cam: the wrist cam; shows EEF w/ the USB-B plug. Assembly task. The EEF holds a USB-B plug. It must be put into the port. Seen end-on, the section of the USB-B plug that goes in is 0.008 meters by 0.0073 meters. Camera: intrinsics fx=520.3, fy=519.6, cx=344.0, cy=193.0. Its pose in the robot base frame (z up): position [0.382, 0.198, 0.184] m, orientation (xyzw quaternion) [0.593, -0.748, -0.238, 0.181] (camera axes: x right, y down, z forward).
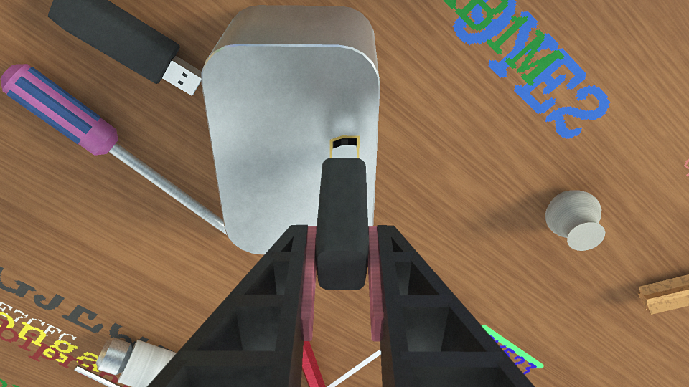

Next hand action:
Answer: It's lined up and straight, so push it straight in.
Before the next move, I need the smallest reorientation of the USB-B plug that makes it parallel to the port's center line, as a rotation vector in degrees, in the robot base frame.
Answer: [0, 0, 0]
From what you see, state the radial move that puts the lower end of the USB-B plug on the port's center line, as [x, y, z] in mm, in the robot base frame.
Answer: [0.1, 0.0, 0.0]
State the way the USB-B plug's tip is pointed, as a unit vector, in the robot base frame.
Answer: [0.00, 0.00, -1.00]
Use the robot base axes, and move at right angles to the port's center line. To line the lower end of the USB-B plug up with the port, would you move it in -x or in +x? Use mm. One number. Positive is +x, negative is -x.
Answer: 0.1
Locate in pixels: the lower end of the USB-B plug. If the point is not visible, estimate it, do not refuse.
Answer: (344, 156)
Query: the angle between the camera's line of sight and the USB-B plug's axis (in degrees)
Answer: 31
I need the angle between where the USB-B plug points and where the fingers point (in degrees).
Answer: 3
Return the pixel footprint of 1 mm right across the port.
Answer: 3.2
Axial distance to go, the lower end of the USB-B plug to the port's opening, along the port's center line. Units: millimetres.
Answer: 4.1 mm
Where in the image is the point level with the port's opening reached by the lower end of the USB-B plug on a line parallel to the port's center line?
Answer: (344, 149)
